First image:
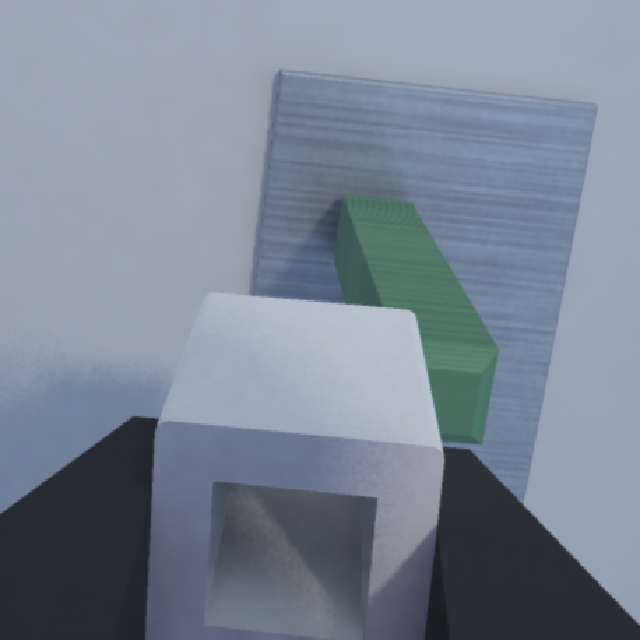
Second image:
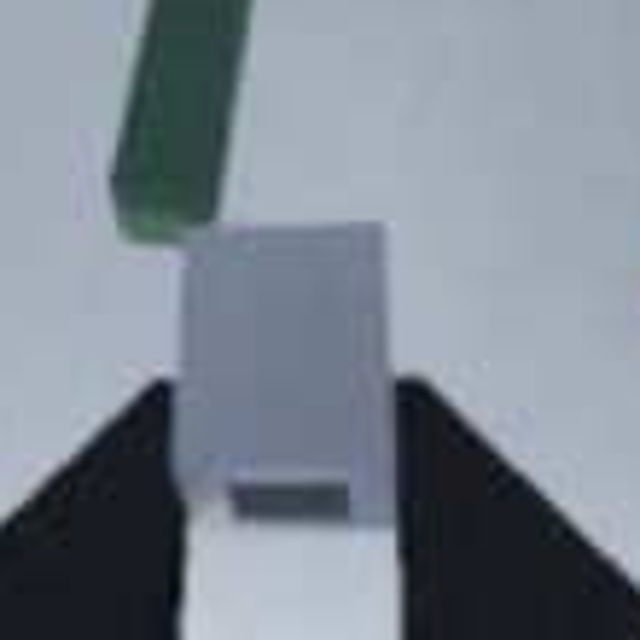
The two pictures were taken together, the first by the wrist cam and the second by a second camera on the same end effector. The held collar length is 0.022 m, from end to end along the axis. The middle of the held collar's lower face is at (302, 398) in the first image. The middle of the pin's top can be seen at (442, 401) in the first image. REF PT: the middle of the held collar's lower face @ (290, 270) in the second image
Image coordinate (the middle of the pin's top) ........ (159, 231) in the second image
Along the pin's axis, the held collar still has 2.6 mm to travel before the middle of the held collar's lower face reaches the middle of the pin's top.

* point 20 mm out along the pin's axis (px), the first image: (502, 546)
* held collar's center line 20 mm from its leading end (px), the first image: (290, 544)
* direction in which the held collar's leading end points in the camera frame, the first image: [0.08, -0.20, 0.98]
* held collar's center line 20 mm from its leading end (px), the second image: (289, 481)
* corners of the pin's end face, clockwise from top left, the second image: (124, 211), (188, 217), (193, 250), (131, 244)
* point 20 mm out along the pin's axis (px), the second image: (122, 433)
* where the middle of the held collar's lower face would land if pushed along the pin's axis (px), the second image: (293, 245)
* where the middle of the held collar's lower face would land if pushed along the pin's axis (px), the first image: (300, 383)
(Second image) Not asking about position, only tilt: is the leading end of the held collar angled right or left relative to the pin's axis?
left
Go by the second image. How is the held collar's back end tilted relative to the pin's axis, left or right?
right
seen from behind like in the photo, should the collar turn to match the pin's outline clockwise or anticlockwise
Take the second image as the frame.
clockwise
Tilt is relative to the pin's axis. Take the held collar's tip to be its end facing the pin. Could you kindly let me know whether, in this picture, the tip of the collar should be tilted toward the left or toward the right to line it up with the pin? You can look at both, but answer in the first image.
The tip should be tilted toward the left.
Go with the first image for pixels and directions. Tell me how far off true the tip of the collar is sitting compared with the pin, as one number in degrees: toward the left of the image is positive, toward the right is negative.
-5°
